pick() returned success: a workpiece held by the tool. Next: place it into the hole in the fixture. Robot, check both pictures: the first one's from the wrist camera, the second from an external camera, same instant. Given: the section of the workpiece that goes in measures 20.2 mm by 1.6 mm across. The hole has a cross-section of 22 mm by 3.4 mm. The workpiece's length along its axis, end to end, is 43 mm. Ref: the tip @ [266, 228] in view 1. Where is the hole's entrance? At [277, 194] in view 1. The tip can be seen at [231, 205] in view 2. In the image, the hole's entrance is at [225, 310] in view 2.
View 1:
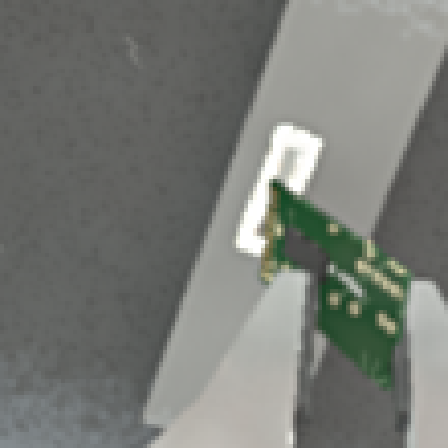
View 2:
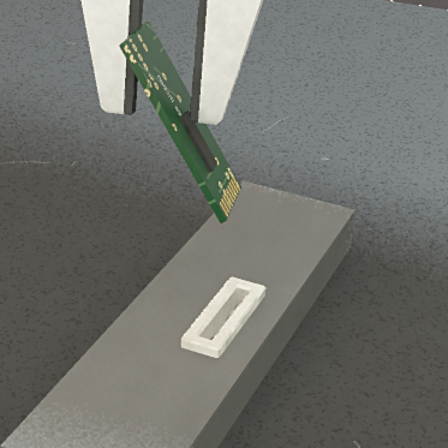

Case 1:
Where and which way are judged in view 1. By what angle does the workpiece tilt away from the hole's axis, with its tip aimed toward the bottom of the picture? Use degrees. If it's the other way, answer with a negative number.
-11

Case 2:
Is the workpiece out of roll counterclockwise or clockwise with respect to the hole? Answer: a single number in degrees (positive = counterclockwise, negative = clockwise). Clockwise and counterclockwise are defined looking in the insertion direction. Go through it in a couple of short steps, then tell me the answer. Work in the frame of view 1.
Across its tip, its midline runs from [261, 277] to [271, 177]
Matched to the hole, that would run from [248, 277] to [284, 178]
So it's rolled about 16° counterclockwise
=> 16

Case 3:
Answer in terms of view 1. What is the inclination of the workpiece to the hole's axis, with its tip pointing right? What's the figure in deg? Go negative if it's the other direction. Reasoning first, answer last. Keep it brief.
Tip at [266, 228]
30 mm back along its center line: [352, 297]
If it were straight, that would be at [253, 272]
The difference has a component of 97.8 px right
At about 6.29 px/mm, that's 97.8 / 6.29 = 15.5 mm
Its tail end leans asin(15.5 / 30) = 31° that way, so its tip points left
=> -31

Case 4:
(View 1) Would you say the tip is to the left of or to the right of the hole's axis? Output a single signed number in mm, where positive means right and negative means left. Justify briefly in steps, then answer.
Tip at [266, 228], hole at [277, 194]
Gap along the axis ≈ 28.6 mm
Pushed straight in, it lands at [275, 199]
Its miss has a component of 1.7 px left
Scale that way ≈ 4.58 px/mm
Offset = 1.7 / 4.58 = 0.4 mm
=> -0.4

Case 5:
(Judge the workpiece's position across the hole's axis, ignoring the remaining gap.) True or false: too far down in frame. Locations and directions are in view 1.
True
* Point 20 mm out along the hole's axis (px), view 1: [271, 213]
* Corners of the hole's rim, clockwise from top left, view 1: [287, 144], [301, 150], [267, 243], [252, 237]
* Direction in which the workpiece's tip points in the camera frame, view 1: [-0.53, -0.41, 0.74]
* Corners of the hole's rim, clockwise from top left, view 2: [237, 285], [250, 288], [211, 338], [198, 334]
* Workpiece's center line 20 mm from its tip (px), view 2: [188, 127]
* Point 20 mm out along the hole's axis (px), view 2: [228, 239]
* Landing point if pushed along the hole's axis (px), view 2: [226, 308]
